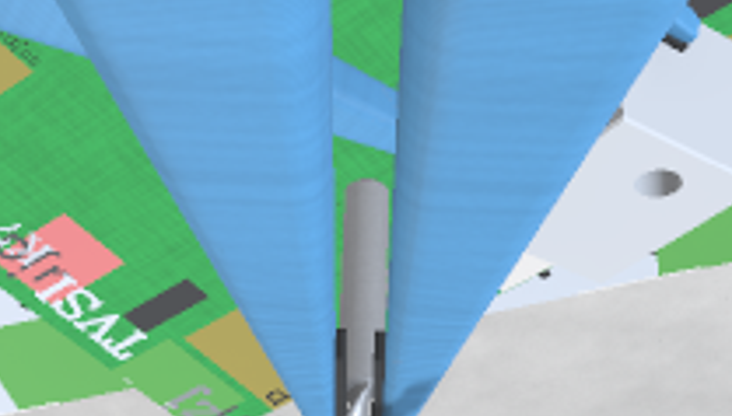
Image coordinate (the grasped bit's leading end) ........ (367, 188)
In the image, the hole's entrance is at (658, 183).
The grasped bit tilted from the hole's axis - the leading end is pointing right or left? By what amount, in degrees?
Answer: 0°
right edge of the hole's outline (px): (682, 183)
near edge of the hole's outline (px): (660, 169)
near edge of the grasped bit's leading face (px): (365, 178)
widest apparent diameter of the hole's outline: 49 px
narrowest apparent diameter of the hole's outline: 27 px
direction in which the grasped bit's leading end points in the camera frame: [0.02, -0.91, 0.42]
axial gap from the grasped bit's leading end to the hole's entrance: 1 mm
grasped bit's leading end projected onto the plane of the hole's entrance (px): (367, 184)
